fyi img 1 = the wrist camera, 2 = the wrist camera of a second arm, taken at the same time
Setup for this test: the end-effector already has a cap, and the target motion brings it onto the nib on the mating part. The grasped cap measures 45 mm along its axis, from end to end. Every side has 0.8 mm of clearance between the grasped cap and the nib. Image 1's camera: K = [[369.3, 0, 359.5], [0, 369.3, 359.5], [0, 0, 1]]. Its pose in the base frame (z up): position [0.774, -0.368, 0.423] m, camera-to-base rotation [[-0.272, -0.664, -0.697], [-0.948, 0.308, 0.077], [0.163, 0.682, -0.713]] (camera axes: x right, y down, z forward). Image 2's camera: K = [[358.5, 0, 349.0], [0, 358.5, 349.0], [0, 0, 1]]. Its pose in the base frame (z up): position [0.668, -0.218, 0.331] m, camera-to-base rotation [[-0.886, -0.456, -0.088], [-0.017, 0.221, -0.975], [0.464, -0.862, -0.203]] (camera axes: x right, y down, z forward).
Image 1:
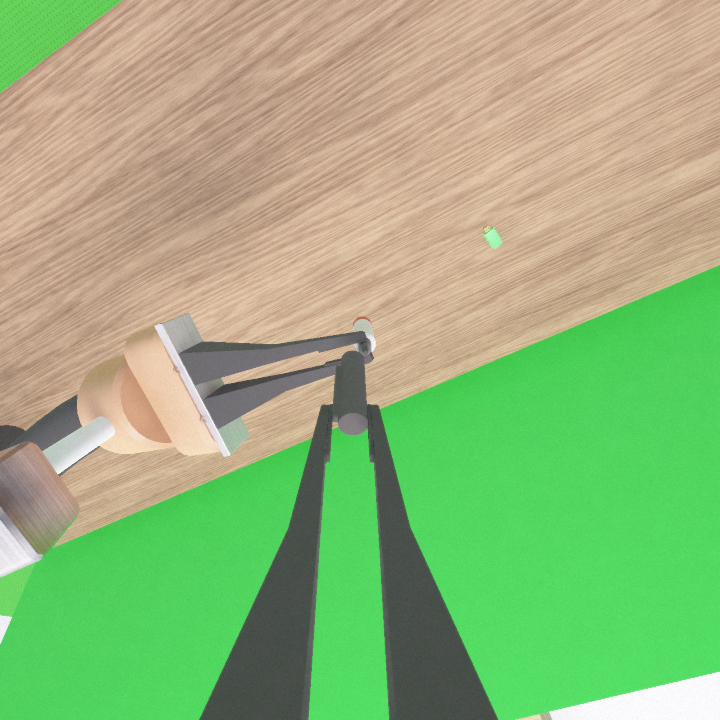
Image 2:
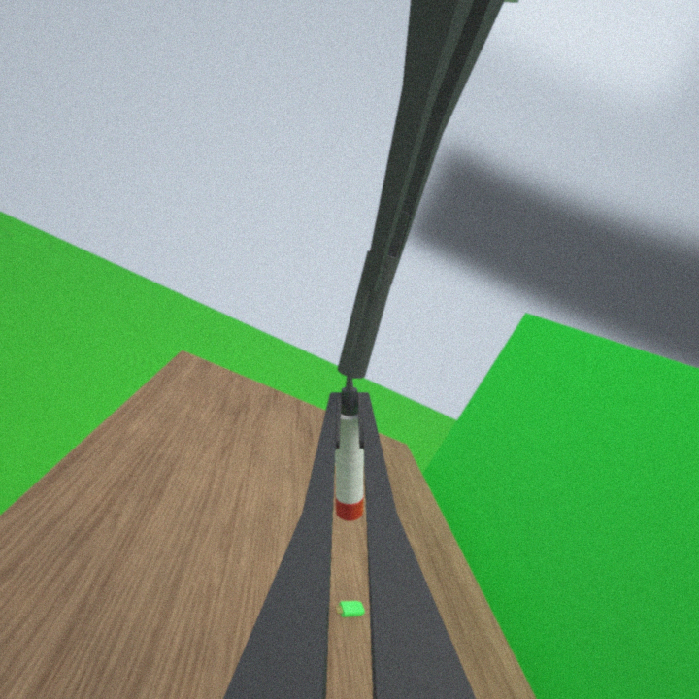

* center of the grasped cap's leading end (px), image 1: (352, 360)
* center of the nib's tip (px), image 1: (365, 353)
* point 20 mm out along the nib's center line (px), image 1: (367, 365)
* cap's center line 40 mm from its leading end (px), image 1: (353, 415)
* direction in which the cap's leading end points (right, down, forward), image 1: [-0.02, -0.53, 0.85]
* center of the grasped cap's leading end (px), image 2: (351, 372)
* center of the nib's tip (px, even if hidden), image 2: (349, 373)
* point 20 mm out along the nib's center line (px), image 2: (349, 324)
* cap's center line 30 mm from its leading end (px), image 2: (371, 297)
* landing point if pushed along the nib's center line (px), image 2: (351, 378)
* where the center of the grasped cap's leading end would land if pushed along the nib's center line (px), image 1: (352, 358)
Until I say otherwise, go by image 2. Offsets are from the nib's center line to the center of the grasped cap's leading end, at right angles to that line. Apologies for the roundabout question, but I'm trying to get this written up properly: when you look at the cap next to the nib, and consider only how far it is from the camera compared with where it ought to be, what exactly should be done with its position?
Move it farther from the camera
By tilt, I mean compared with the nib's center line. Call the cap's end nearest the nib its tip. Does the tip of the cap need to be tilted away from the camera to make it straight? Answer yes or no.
no
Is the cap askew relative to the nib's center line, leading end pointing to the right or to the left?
left
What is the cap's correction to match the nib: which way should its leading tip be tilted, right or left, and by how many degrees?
Right, 14 degrees
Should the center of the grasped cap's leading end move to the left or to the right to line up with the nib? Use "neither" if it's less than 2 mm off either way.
neither
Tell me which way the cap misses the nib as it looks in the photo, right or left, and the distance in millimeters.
Right, 1 millimeter
